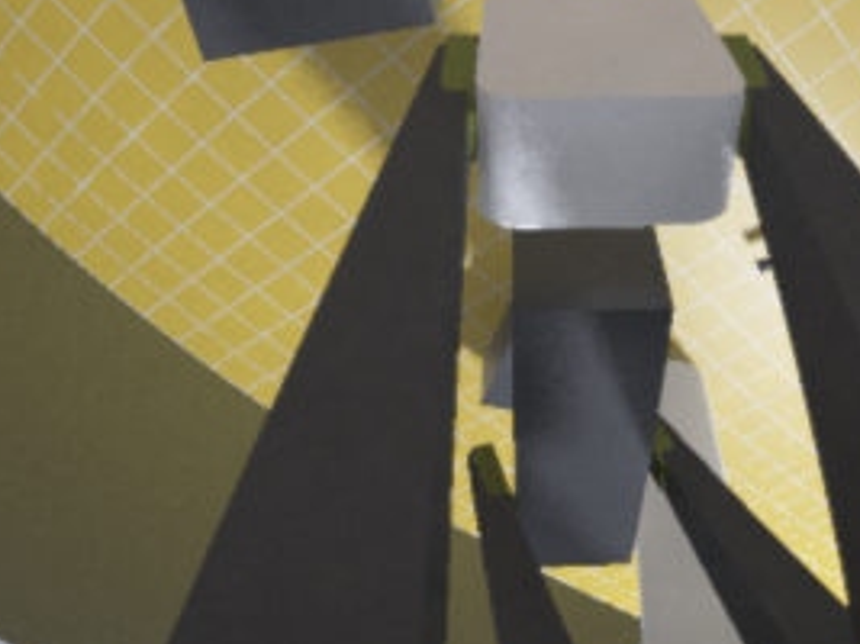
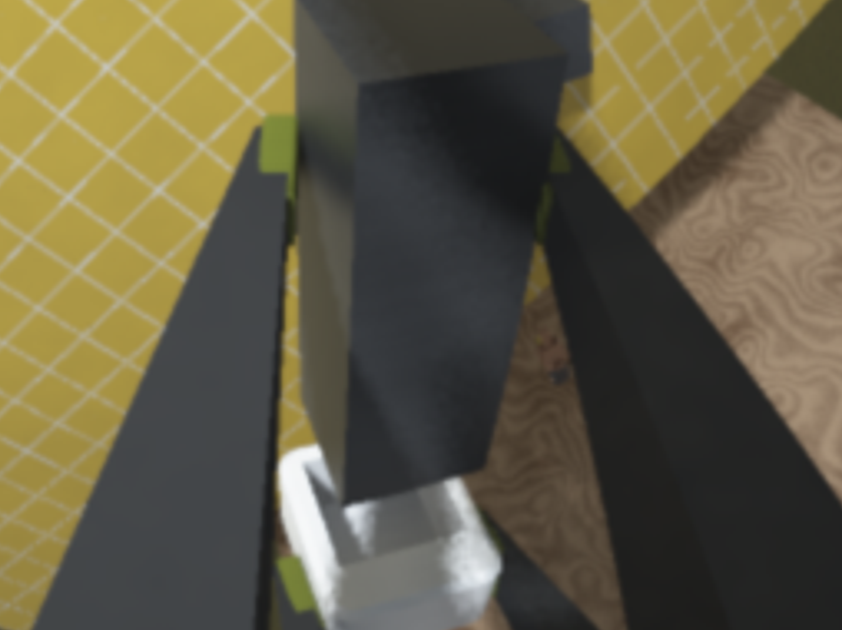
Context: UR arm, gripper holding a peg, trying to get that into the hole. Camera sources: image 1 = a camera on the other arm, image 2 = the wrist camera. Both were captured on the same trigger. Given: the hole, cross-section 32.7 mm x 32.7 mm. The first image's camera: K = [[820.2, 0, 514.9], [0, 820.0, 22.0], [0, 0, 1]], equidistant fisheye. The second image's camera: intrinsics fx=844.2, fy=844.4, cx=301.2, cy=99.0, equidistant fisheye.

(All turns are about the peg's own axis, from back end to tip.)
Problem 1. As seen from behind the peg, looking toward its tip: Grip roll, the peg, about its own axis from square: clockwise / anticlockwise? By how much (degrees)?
16.9° anticlockwise
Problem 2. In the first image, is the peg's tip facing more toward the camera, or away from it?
toward
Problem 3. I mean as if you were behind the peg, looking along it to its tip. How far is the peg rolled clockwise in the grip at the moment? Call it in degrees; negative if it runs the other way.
-16.9
